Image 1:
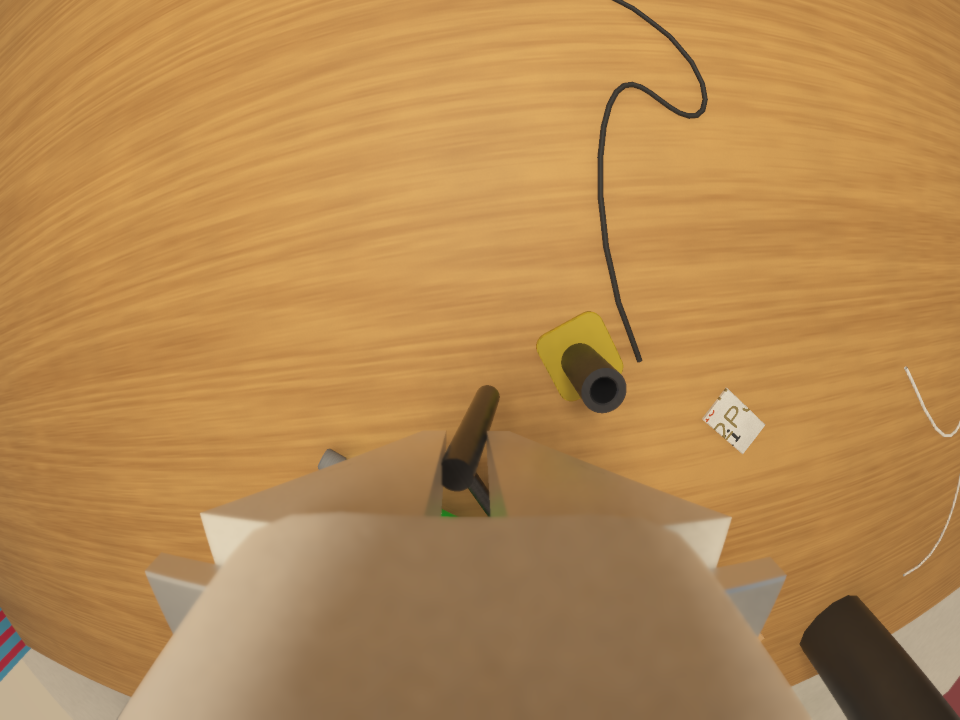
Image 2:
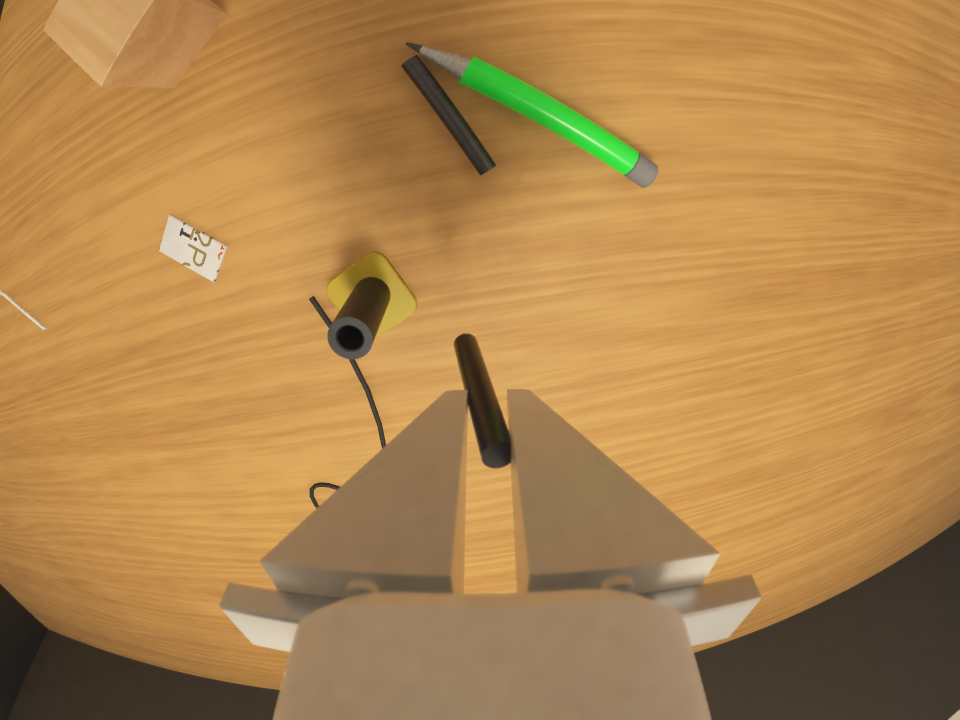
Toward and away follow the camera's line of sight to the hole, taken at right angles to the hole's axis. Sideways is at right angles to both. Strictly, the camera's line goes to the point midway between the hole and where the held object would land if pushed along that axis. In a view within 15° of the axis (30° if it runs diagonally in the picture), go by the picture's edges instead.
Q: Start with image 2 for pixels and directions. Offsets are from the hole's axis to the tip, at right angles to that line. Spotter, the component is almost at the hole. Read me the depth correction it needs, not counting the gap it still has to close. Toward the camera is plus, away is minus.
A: -14 mm
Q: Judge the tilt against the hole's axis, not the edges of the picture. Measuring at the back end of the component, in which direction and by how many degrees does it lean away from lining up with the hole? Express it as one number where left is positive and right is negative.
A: -7°
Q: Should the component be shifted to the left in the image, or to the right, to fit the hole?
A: It should be shifted to the left.
